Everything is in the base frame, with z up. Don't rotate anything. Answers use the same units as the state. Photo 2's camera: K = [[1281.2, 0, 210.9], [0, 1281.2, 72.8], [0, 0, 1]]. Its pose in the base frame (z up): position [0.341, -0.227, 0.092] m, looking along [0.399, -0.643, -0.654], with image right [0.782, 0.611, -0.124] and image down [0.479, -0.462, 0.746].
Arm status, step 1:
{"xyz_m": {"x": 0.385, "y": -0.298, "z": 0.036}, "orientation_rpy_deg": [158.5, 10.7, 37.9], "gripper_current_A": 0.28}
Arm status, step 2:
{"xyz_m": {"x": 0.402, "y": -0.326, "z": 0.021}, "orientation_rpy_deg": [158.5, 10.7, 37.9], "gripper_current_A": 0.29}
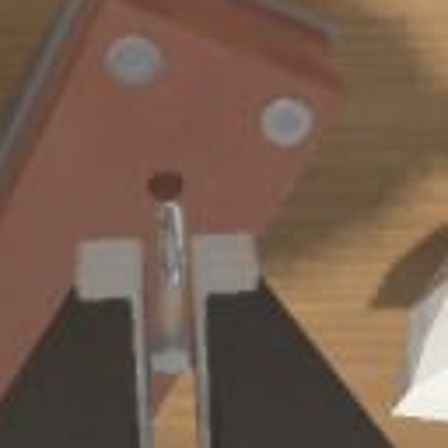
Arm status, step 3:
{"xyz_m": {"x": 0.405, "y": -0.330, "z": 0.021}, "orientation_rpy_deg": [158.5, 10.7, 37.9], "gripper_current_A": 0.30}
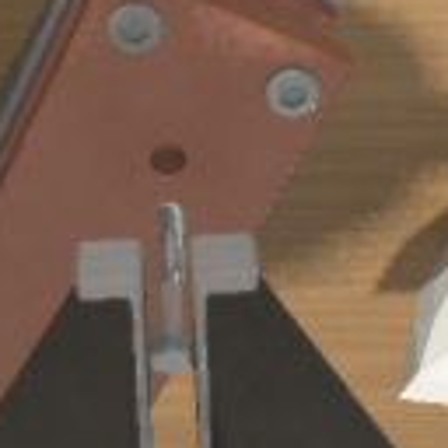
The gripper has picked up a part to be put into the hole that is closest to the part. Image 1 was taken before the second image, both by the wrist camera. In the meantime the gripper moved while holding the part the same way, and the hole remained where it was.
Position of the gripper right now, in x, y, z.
{"x": 0.405, "y": -0.330, "z": 0.021}
